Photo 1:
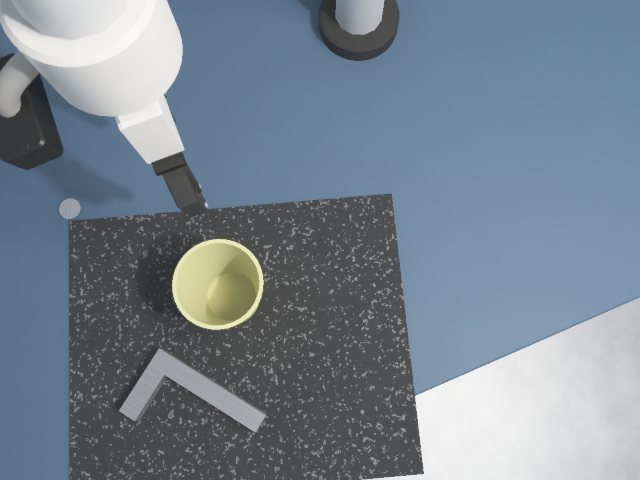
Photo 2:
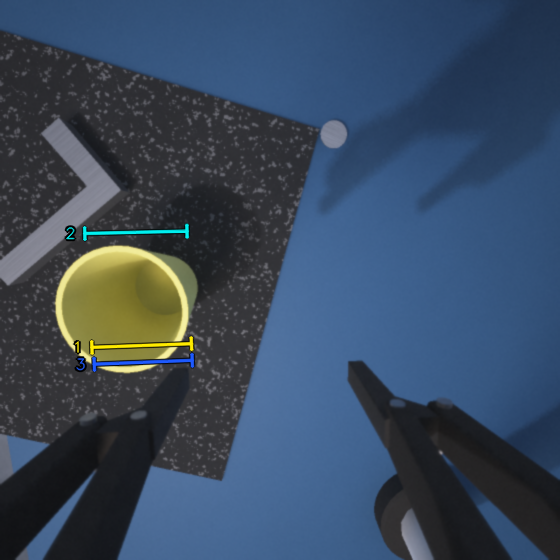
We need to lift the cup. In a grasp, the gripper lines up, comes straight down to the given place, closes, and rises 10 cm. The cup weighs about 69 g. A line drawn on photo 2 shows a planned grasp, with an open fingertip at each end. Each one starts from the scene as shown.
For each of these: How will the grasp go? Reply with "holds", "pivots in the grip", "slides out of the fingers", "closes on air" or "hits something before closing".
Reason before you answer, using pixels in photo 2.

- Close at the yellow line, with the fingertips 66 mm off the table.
Open fingertips: (91, 347) and (191, 343)
Way in: clear.
The fingers overlap it by 25 mm from their tips.
They meet a corner or a slope.
That's too steep for friction to hold.
Answer: slides out of the fingers

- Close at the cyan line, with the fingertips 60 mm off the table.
Open fingertips: (84, 233) and (187, 231)
Way in: clear.
Between the pads: nothing. They close 3 mm to the side of it.
Answer: closes on air
